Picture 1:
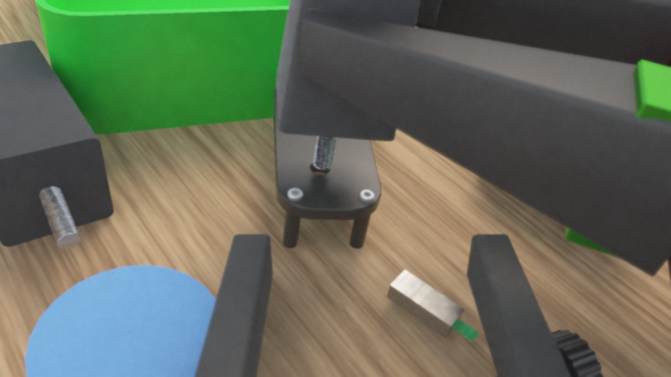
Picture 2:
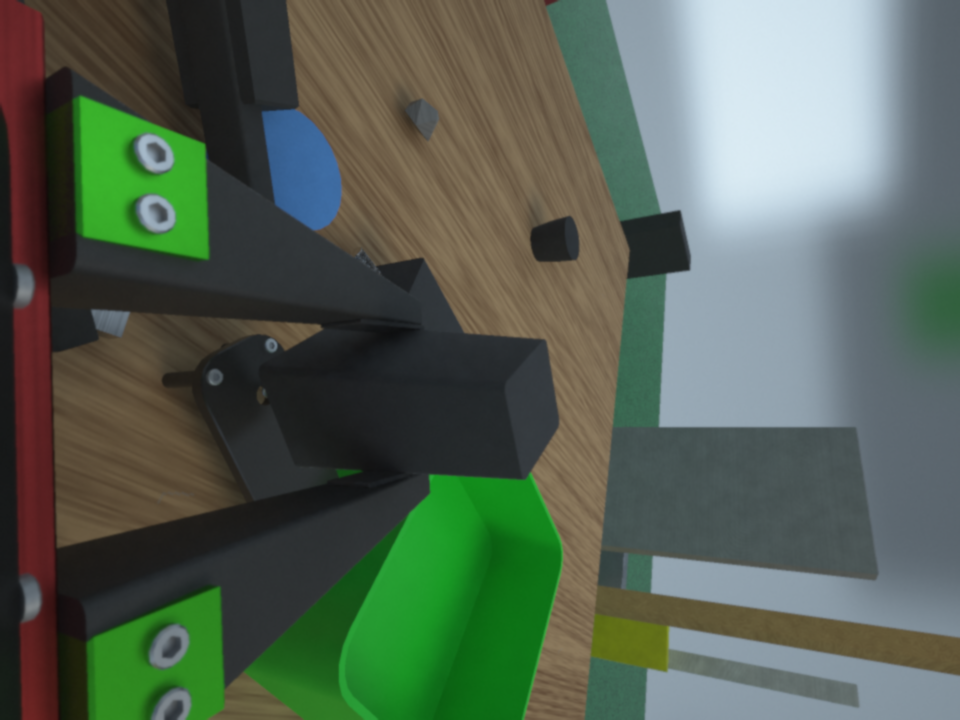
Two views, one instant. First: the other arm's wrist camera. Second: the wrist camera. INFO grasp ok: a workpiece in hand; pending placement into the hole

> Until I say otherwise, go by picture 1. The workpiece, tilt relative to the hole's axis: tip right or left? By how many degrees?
Left, 2°
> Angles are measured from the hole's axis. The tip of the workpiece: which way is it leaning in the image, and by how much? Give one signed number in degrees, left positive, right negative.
2°
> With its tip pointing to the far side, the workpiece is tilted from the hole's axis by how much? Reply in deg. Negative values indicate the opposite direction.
-4
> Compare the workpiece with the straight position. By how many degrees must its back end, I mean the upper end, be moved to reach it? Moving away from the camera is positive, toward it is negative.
-4°
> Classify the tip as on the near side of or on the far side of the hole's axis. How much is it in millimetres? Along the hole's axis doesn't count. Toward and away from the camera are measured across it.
Near side, 2 mm
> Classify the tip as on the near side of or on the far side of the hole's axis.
Near side
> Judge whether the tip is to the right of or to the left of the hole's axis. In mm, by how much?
Right, 1 mm
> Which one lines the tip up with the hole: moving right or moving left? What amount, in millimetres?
Left, 1 mm
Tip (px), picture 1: (322, 164)
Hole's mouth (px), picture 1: (320, 168)
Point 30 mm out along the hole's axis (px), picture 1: (331, 88)
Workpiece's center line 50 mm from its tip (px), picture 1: (349, 10)
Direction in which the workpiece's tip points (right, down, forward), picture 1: [-0.16, 0.78, 0.60]
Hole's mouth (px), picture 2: (265, 395)
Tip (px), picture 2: (269, 389)
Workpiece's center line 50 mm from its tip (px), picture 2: (397, 397)
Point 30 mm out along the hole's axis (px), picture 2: (336, 391)
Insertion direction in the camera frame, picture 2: [-0.87, 0.06, 0.48]
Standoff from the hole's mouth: 3 mm
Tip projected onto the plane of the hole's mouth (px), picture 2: (262, 389)
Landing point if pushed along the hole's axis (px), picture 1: (321, 172)
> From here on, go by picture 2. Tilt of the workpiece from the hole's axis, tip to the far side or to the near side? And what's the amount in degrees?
0°
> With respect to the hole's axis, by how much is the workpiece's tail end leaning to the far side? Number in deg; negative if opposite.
0
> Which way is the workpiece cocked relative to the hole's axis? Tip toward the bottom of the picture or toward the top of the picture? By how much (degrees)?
Up, 5°
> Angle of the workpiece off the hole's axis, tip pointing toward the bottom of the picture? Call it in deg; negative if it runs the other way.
-5
